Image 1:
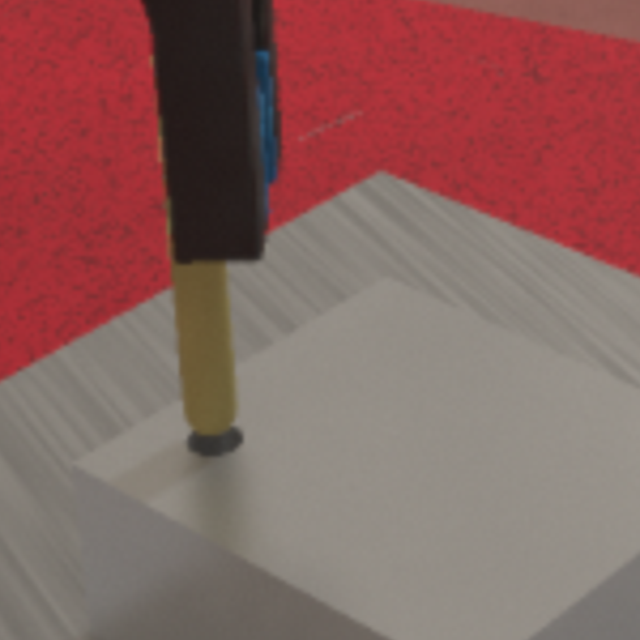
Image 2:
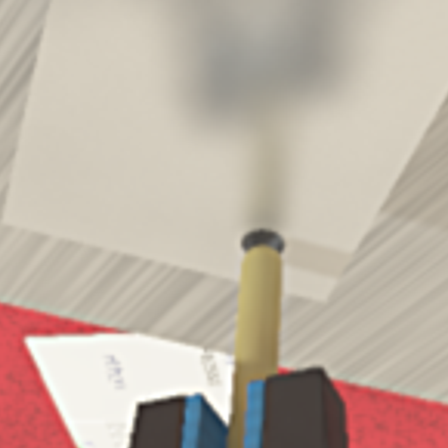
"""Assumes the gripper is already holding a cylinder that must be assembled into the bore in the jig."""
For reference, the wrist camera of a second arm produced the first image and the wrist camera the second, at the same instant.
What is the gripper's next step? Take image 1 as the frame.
It's lined up and straight, so slide it straight in.
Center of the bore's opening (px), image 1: (214, 440)
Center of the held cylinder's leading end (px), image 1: (212, 430)
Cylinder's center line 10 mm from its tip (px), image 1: (205, 352)
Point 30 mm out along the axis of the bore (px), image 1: (195, 199)
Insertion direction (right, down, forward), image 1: [0.02, 0.92, 0.38]
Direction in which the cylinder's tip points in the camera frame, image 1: [0.02, 0.93, 0.38]
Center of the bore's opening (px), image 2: (263, 244)
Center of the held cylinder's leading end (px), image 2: (263, 251)
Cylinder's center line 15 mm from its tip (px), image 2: (257, 336)
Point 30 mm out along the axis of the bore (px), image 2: (252, 422)
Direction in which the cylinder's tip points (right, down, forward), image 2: [0.00, -0.78, 0.63]
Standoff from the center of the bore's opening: 1 mm
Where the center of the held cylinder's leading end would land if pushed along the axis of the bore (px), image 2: (263, 245)
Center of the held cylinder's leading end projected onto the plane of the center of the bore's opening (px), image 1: (213, 440)
